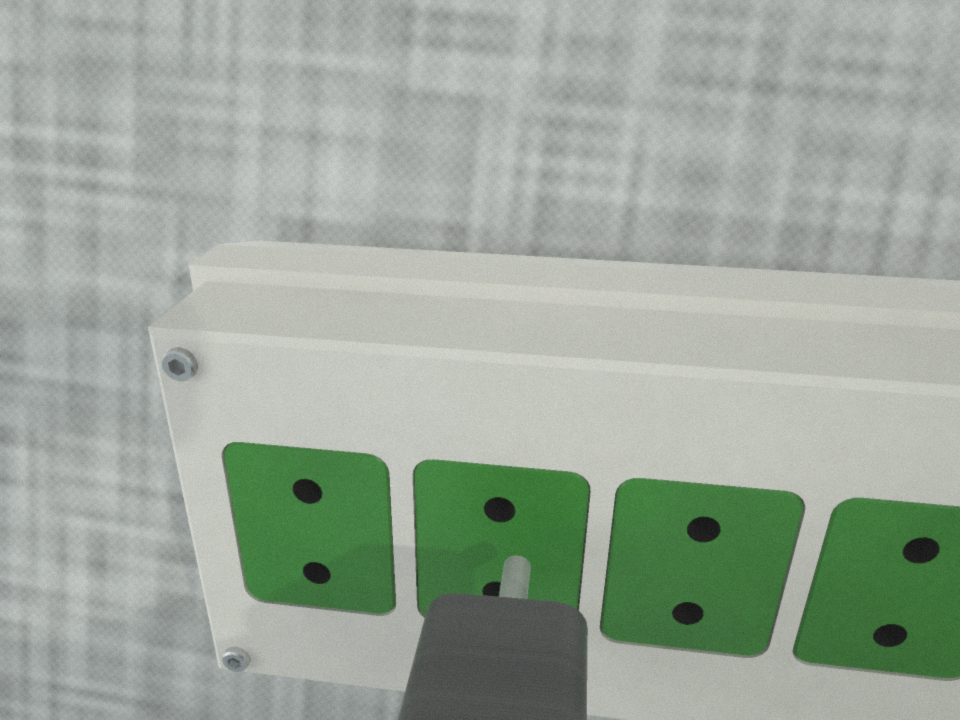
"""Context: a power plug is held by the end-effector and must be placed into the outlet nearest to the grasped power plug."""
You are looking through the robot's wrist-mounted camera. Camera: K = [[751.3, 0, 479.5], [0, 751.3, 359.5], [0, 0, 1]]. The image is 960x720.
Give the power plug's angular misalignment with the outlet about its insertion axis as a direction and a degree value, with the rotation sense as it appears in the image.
anticlockwise 2 deg
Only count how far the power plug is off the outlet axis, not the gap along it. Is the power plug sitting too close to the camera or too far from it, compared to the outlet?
Too far
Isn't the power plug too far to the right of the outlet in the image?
Yes
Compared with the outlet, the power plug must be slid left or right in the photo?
Left
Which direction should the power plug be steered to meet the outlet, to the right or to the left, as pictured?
It should be steered to the left.
